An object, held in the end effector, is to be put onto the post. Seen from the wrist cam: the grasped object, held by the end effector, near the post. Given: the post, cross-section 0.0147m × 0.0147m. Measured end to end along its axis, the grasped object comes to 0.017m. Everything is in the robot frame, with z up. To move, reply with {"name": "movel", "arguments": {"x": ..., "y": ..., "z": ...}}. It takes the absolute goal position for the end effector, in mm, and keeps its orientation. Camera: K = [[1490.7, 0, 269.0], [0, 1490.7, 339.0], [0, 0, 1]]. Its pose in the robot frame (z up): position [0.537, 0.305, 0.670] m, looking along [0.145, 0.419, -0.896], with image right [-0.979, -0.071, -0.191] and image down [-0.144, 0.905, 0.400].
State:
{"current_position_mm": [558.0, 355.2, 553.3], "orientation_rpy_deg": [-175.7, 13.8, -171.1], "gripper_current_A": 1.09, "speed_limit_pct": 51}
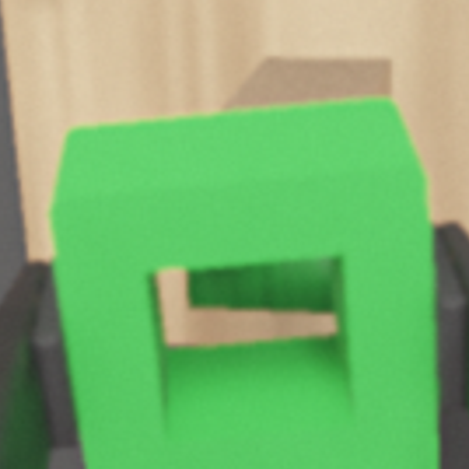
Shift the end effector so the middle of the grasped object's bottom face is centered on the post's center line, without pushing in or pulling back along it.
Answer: {"name": "movel", "arguments": {"x": 558.0, "y": 355.2, "z": 553.3}}
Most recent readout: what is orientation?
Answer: [-175.7, 13.8, -171.1]
